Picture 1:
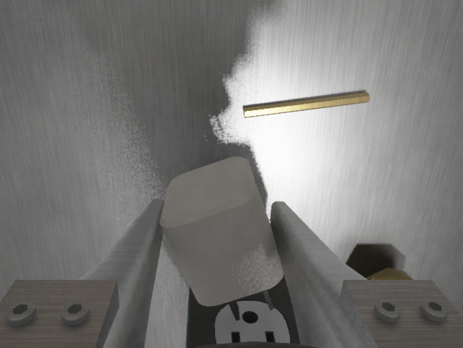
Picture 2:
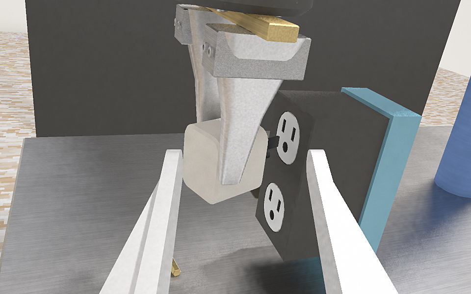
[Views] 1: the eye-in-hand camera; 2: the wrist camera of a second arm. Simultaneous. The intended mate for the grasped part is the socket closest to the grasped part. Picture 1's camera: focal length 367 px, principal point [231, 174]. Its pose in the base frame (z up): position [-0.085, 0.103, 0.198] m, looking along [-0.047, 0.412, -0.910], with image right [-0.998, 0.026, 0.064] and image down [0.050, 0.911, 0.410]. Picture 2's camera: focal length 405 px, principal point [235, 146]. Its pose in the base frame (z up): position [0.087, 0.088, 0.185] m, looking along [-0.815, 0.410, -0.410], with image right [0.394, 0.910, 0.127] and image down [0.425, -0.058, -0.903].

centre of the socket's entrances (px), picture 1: [251, 329]
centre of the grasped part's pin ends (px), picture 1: [252, 299]
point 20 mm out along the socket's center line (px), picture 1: [256, 287]
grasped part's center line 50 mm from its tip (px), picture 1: [206, 185]
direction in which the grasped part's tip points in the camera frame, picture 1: [0.32, 0.86, 0.39]
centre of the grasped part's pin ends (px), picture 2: [269, 144]
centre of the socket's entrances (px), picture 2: [286, 138]
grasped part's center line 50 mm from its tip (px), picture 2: [199, 164]
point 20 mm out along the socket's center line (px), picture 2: [255, 138]
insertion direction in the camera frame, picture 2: [0.94, -0.02, 0.34]
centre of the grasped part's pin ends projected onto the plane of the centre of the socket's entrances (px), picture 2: [285, 144]
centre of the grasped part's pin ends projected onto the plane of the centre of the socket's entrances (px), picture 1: [250, 320]
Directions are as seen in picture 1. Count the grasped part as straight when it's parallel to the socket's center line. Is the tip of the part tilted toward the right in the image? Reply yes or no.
yes
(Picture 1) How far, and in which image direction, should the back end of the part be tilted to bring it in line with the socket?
21.7° to the right
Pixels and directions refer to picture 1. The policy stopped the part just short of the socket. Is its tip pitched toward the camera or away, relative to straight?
Its tip is pitched away from the camera.
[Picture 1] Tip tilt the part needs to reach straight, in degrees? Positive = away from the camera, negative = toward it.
-3.0°
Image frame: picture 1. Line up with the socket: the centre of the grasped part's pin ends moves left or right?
right
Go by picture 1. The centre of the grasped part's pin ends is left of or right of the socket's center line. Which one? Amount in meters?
left, 0.001 m
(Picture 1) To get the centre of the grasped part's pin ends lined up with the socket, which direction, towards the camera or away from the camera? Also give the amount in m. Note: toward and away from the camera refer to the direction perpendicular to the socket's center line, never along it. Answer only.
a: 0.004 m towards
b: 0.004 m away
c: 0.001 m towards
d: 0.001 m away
a
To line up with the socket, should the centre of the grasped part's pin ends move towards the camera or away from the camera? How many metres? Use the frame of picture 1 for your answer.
towards, 0.004 m
